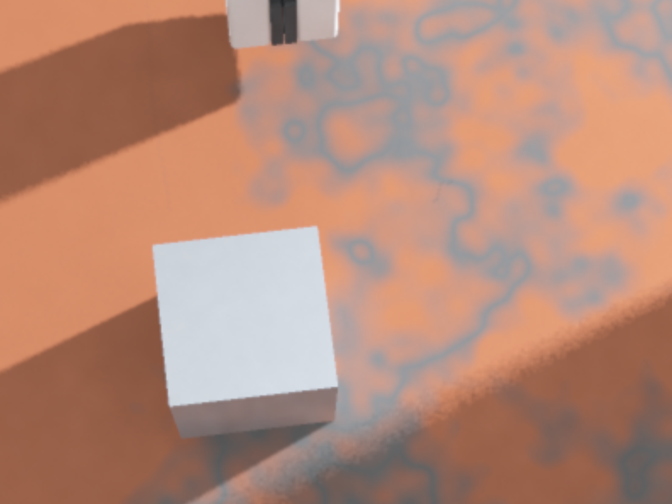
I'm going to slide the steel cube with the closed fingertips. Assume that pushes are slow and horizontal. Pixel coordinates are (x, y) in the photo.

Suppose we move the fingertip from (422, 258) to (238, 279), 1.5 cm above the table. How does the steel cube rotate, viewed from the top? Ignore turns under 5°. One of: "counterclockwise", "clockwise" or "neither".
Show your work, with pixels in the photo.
In the photo, it goes mostly left.
The center of mass is at (246, 336).
The push's line passes above the center of mass.
Pushing left, above the center of mass, turns it counterclockwise.
Answer: counterclockwise
